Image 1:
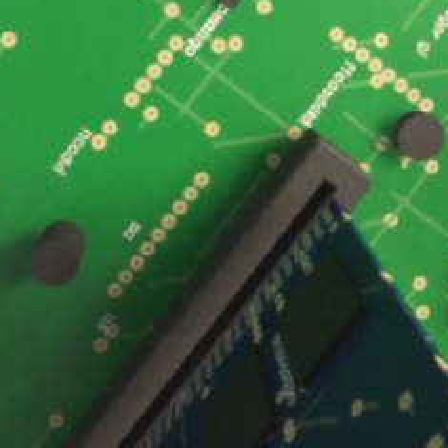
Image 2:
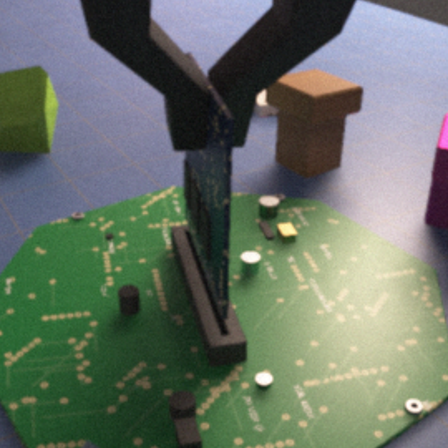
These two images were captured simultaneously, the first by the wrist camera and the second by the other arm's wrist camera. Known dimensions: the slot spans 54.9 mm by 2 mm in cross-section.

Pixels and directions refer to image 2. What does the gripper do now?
It's lined up and straight, so slide it straight in.
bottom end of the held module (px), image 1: (206, 369)
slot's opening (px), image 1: (204, 346)
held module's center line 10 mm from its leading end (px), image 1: (211, 423)
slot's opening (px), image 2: (203, 277)
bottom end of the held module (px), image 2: (203, 263)
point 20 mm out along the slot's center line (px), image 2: (203, 218)
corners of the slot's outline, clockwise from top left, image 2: (184, 231), (190, 230), (228, 333), (221, 334)
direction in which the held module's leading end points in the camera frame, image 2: [-0.09, 0.88, 0.46]
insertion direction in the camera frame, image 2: [-0.09, 0.88, 0.47]
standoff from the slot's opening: 5.1 mm
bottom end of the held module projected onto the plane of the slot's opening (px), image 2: (203, 277)
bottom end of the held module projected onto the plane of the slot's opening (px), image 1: (204, 346)
